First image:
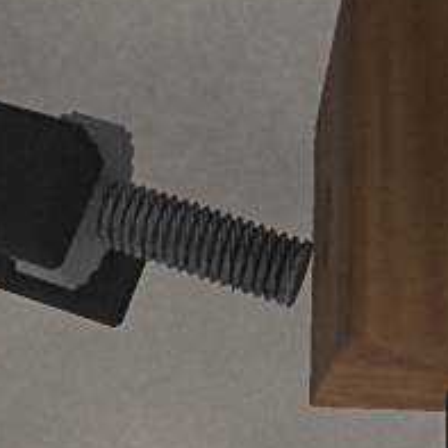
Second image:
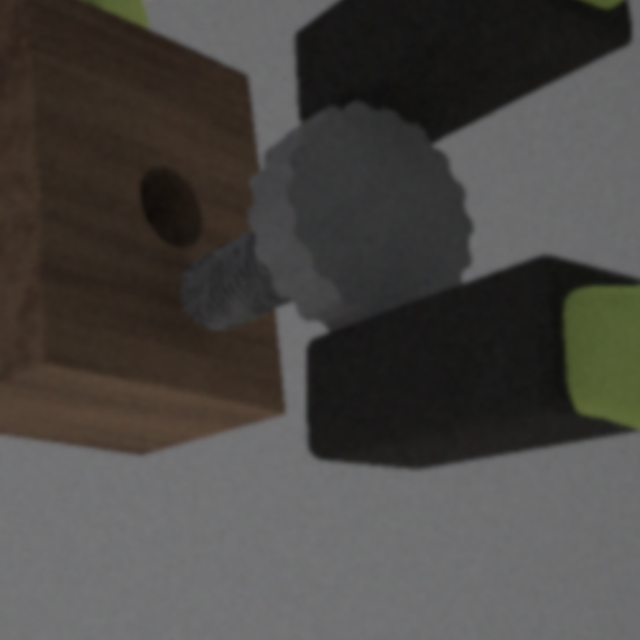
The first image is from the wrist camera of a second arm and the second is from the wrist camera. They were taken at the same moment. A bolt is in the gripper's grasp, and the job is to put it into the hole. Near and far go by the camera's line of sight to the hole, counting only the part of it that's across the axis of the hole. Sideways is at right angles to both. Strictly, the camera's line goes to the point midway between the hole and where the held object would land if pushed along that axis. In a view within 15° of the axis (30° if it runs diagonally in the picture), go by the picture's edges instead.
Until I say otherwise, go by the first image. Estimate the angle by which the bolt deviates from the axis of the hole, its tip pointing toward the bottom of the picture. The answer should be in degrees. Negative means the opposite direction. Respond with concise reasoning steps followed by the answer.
Tip at (301, 275)
10 mm back along its center line: (186, 236)
If it were straight, that would be at (176, 271)
The difference has a component of 35.4 px toward the top of the picture
At about 12.26 px/mm, that's 35.4 / 12.26 = 2.9 mm
Its rear end leans asin(2.9 / 10) = 17° that way, so its tip points toward the bottom of the picture
So: 17
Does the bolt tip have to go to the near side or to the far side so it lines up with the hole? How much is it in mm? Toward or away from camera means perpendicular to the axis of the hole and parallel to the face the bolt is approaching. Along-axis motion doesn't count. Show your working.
The first image: tip at (301, 275), hole at (326, 223)
The second image: tip at (212, 294), hole at (171, 207)
Let g be the gap along the axis, d the offset away from the first image's camera, and s the offset downward in the first image
s ≈ 4.1 mm
In the first image it looks 1.9 mm out along the axis: 1.0 g + 0.08 d = 1.9
In the second image it looks 7.4 mm across the axis (down is positive): 0.69 d + 0.73 s = 7.4
Solving: g = 1.4 mm, d = 6.4 mm
So: 6.4 mm to the near side
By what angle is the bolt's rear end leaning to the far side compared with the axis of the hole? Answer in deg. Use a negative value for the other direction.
11
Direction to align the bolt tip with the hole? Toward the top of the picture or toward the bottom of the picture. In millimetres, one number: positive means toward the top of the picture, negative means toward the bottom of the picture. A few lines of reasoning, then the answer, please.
Tip at (301, 275), hole at (326, 223)
Gap along the axis ≈ 1.4 mm
Pushed straight in, it lands at (318, 276)
Its miss has a component of 53.0 px toward the bottom of the picture
Scale that way ≈ 12.83 px/mm
Offset = 53.0 / 12.83 = 4.1 mm
So: 4.1
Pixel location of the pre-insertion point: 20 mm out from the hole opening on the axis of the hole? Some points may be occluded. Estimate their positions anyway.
(58, 217)
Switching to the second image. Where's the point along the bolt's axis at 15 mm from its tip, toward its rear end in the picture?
(318, 242)
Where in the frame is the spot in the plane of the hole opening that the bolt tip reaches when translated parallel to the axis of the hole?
(199, 299)
